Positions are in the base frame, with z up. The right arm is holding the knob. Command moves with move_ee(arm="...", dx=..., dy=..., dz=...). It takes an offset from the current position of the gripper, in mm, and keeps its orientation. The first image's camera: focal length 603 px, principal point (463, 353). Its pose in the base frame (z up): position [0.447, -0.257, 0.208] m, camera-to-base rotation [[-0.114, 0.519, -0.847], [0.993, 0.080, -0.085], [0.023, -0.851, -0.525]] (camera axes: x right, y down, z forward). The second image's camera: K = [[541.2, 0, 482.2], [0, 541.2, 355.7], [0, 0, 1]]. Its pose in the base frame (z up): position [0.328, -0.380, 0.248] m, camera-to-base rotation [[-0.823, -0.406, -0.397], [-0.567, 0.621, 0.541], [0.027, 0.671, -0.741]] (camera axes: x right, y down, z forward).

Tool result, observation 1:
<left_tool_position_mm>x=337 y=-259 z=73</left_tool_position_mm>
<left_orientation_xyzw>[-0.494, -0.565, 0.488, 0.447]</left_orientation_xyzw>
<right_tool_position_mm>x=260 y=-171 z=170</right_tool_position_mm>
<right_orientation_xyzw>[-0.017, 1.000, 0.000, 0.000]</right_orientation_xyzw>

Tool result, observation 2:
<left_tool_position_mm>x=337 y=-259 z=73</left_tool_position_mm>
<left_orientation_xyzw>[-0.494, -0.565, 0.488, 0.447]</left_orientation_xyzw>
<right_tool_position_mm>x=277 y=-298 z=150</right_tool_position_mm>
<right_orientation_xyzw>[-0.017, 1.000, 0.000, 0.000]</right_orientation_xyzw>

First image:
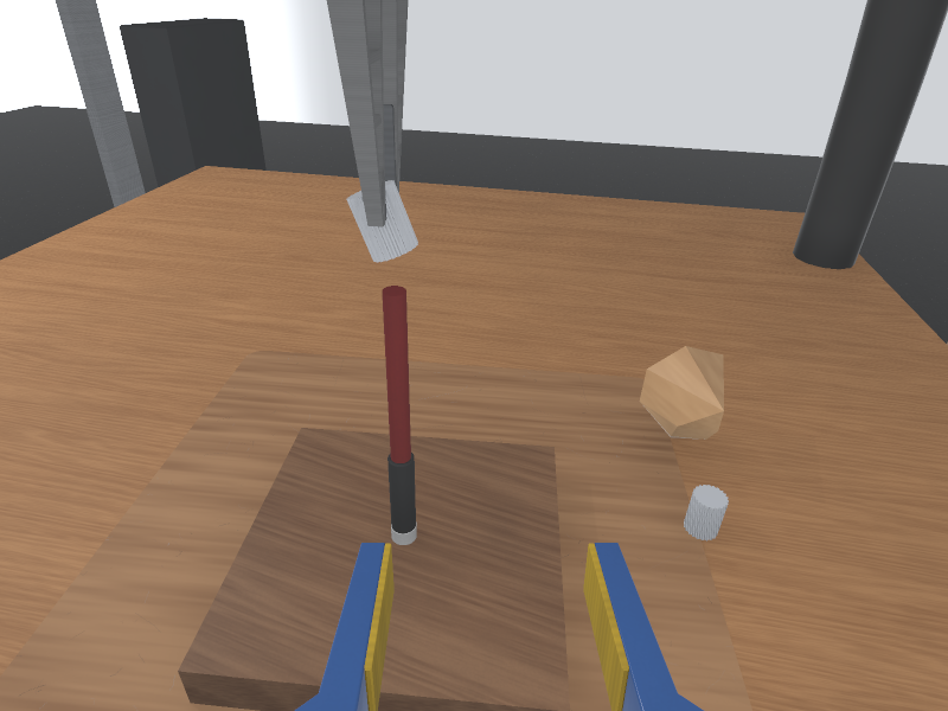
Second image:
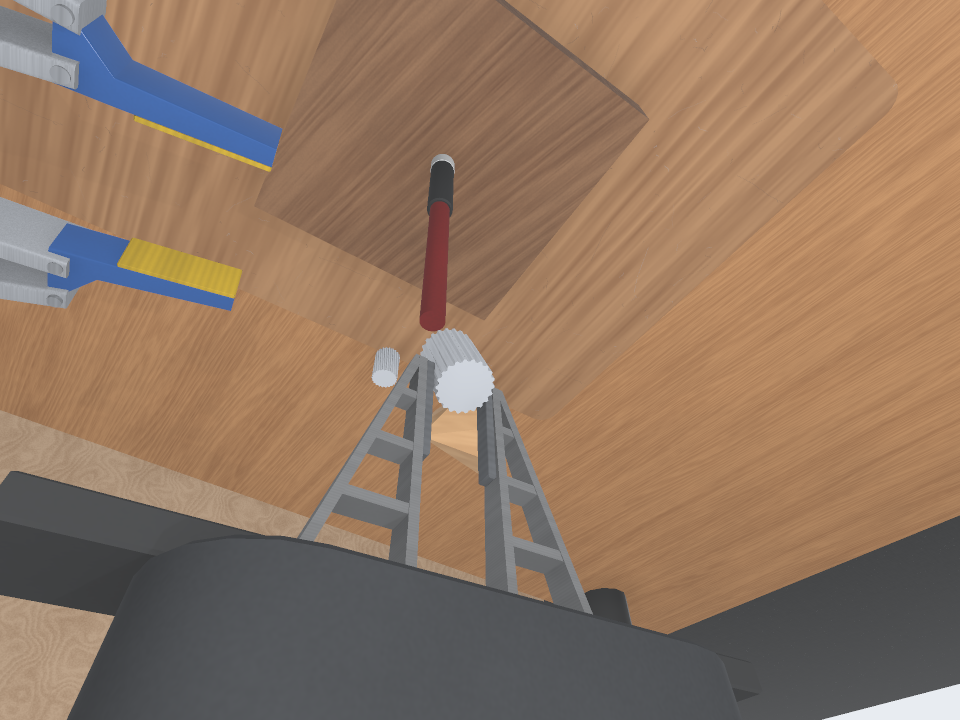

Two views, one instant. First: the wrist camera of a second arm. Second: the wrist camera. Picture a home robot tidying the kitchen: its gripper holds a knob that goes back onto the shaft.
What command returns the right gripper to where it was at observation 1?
move_ee(arm="right", dx=-17, dy=127, dz=20)

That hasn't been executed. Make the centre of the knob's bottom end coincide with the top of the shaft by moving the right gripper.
move_ee(arm="right", dx=5, dy=0, dz=-11)

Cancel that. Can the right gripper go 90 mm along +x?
move_ee(arm="right", dx=90, dy=0, dz=0)
